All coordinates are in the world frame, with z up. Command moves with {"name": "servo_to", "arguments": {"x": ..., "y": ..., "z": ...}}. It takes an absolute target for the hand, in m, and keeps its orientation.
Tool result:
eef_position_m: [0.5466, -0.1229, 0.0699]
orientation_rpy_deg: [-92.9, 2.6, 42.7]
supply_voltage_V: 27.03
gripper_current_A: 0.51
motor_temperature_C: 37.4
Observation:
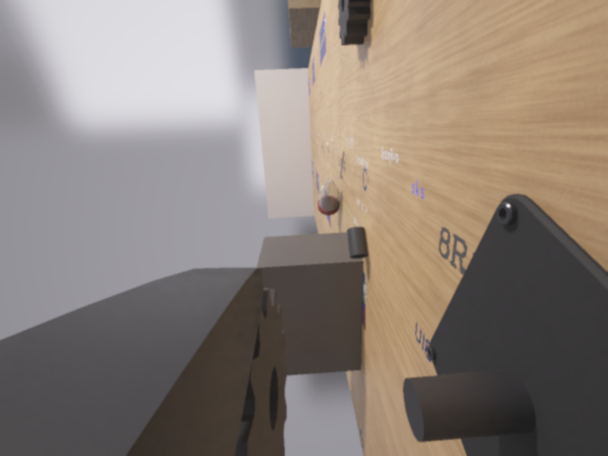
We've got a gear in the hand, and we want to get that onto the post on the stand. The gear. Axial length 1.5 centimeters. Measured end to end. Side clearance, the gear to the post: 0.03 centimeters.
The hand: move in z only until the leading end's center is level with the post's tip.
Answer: {"name": "servo_to", "arguments": {"x": 0.5466, "y": -0.1229, "z": 0.0353}}

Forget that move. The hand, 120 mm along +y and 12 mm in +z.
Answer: {"name": "servo_to", "arguments": {"x": 0.5466, "y": -0.0029, "z": 0.0819}}
